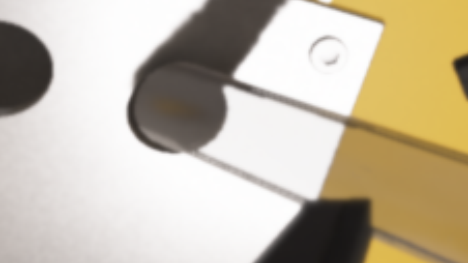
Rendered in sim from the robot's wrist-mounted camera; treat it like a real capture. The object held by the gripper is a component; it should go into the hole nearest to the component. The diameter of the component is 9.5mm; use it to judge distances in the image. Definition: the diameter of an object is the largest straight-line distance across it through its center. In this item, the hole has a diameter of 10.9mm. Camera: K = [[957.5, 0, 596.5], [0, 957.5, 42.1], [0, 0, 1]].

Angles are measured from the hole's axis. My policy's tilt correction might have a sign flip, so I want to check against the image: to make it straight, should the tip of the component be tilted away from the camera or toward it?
The tip should be tilted toward the camera.
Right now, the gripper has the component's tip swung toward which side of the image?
Left
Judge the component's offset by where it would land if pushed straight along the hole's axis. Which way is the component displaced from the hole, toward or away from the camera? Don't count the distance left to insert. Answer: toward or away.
toward
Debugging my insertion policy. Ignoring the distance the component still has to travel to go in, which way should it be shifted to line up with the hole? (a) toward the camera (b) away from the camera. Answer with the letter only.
b
